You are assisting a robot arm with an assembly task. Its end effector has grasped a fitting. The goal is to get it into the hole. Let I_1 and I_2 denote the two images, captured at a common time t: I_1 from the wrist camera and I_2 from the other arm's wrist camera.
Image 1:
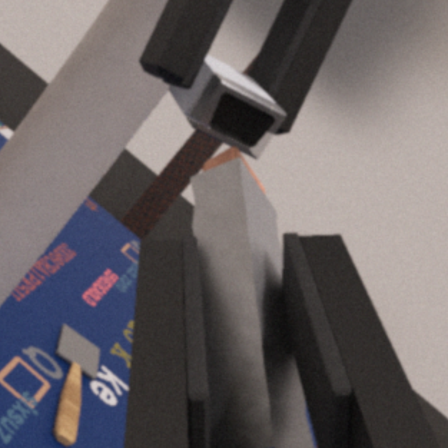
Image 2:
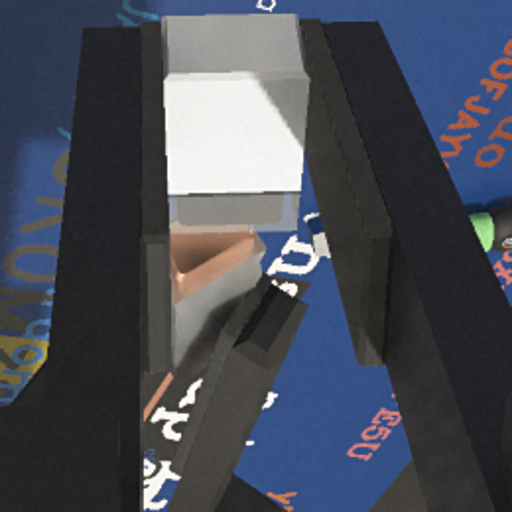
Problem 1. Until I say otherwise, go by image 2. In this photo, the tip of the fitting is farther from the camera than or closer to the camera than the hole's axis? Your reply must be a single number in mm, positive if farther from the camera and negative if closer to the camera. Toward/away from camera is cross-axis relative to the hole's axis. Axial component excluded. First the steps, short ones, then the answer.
Image 2: tip at (204, 233), hole at (227, 199)
Image 1: tip at (232, 172), hole at (240, 121)
Let g be the gap along the axis, d the offset away from image 2's camera, and s the offset to the right in image 2
s ≈ -2.8 mm
In image 2 it looks 4.3 mm out along the axis: 0.66 g - 0.75 d - 0.01 s = 4.3
In image 1 it looks 5.9 mm out along the axis: 0.44 g + 0.41 d + 0.8 s = 5.9
Solving: g = 13.1 mm, d = 5.8 mm
So: 5.8
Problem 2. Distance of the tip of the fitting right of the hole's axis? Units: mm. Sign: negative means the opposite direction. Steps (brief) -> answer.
Tip at (204, 233), hole at (227, 199)
Gap along the axis ≈ 13.1 mm
Pushed straight in, it lands at (205, 161)
Its miss has a component of 23.4 px left
Scale that way ≈ 8.44 px/mm
Offset = 23.4 / 8.44 = 2.8 mm
So: -2.8
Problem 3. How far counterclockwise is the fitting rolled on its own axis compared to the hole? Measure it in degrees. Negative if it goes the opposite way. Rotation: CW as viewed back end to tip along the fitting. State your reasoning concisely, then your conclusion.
Across its tip, its midline runs from (169, 253) to (238, 213)
Matched to the hole, that would run from (163, 234) to (244, 231)
So it's rolled about 29° clockwise
So: -29
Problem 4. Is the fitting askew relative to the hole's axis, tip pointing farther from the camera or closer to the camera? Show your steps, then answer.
Tip at (204, 233)
50 mm back along its center line: (198, 335)
If it were straight, that would be at (200, 451)
The difference has a component of 103.5 px farther from the camera
At about 5.78 px/mm, that's 103.5 / 5.78 = 17.9 mm
Its back end leans asin(17.9 / 50) = 21° that way, so its tip points closer to the camera
So: Closer
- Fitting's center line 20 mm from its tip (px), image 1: (241, 262)
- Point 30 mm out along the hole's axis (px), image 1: (295, 190)
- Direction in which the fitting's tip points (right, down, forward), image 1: [-0.03, -0.63, 0.78]
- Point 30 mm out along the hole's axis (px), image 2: (222, 355)
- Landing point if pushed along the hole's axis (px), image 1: (213, 144)
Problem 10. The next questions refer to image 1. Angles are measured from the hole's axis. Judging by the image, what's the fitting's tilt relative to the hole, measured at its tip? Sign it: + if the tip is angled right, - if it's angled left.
10°
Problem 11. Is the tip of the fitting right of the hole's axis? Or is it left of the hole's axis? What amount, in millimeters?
5.1 mm left
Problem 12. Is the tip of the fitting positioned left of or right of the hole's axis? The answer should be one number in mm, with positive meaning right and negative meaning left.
-5.1
